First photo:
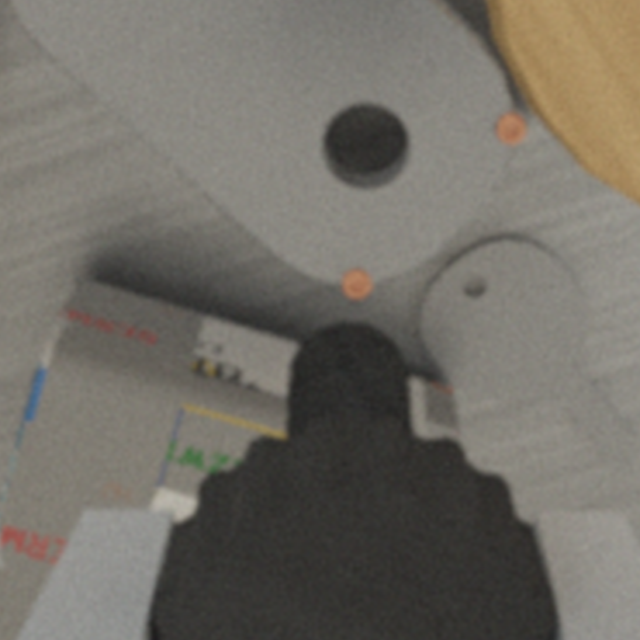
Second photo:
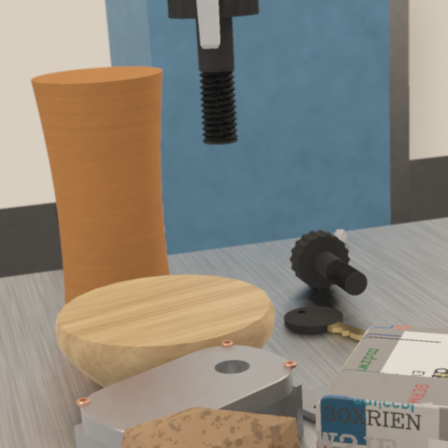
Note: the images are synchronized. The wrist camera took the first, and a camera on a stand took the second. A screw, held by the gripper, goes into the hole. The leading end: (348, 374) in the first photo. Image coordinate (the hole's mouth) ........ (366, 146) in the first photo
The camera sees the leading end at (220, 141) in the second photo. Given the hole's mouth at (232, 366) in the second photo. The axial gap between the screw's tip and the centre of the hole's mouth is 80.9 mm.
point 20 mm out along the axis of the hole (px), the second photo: (228, 314)
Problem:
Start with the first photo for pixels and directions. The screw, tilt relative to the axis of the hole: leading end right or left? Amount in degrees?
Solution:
1° left
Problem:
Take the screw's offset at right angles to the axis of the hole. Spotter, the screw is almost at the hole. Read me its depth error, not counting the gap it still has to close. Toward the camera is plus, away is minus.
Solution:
-0.9 mm
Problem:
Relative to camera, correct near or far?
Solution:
Near
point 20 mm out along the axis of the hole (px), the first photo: (366, 186)
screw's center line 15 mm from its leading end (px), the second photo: (218, 95)
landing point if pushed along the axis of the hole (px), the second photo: (234, 368)
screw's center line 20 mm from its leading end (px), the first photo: (350, 467)
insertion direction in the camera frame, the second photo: [0.06, 0.94, 0.33]
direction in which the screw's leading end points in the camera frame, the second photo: [0.05, 0.95, 0.31]
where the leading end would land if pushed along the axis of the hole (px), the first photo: (352, 152)
